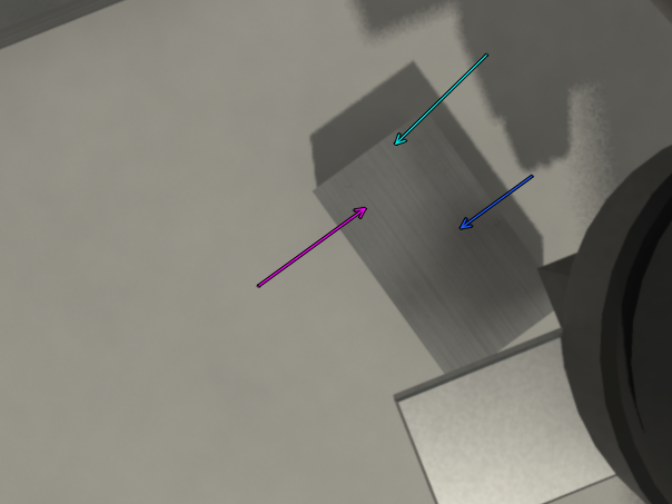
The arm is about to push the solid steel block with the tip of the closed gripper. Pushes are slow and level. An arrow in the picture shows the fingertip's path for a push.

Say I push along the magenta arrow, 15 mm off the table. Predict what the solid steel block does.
It slides, and turns clockwise by about 20° (seen from above).
